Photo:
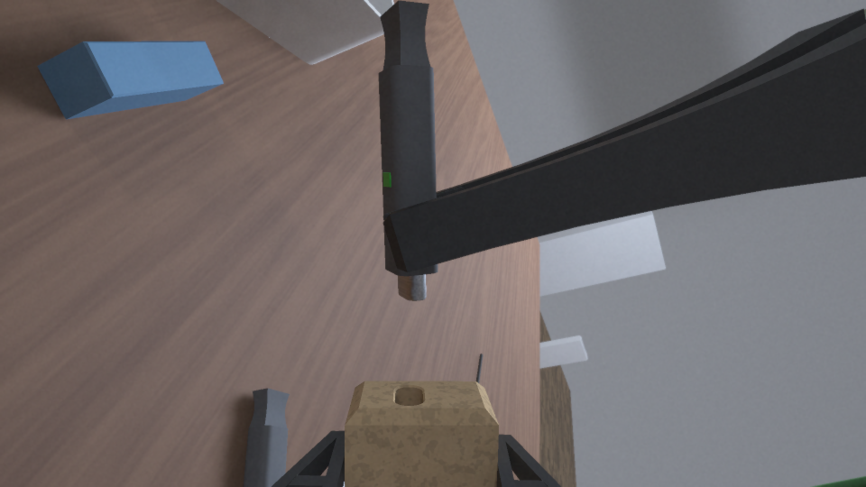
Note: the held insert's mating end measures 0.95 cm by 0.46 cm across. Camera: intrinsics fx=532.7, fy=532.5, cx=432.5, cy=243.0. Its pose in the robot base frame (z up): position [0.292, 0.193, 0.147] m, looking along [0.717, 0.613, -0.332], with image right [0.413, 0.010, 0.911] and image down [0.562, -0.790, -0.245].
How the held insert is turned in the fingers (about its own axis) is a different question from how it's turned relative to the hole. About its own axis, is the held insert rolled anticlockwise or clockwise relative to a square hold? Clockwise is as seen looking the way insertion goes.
Anticlockwise
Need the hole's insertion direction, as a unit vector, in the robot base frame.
[0.62, -0.73, -0.30]
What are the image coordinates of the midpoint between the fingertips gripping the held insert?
[392, 237]
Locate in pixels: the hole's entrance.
[409, 394]
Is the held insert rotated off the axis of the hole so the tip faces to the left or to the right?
Right
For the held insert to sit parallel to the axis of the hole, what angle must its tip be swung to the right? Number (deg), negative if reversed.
-3
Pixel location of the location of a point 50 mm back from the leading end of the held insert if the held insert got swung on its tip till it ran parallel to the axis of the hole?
[415, 72]
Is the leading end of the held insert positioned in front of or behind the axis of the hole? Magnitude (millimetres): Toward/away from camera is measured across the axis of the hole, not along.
Behind, 10.8 mm
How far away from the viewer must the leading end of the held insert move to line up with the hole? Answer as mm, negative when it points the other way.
-10.8
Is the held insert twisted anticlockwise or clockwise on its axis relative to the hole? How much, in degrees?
Anticlockwise, 21°
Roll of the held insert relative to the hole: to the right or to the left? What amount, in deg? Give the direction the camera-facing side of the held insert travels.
Right, 21°
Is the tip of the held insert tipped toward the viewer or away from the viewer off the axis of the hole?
Away
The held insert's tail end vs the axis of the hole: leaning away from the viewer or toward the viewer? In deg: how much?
Toward, 2°
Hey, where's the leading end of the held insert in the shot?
[412, 296]
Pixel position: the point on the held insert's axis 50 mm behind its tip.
[405, 70]
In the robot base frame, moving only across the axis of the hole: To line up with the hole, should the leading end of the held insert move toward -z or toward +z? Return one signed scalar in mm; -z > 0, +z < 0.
-3.4
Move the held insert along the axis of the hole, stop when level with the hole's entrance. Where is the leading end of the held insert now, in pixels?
[410, 377]
